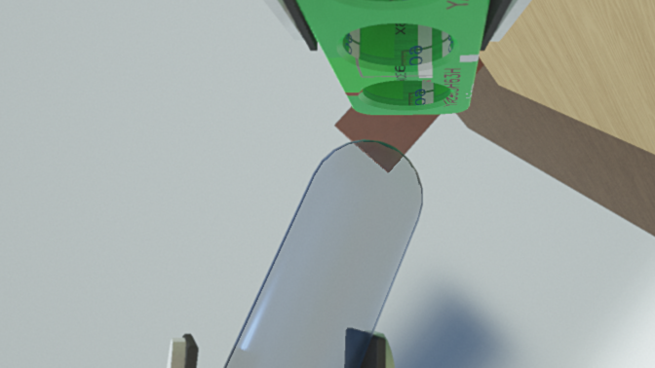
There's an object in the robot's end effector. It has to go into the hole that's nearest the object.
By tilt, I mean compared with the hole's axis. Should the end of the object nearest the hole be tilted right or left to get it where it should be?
left

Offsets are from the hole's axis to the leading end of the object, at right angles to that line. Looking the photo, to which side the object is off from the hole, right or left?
Left

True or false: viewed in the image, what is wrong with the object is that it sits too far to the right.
False

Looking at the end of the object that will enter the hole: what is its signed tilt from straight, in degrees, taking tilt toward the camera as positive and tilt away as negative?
3.2°

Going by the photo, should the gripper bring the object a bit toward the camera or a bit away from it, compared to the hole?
A bit away from the camera, 1.9 mm.
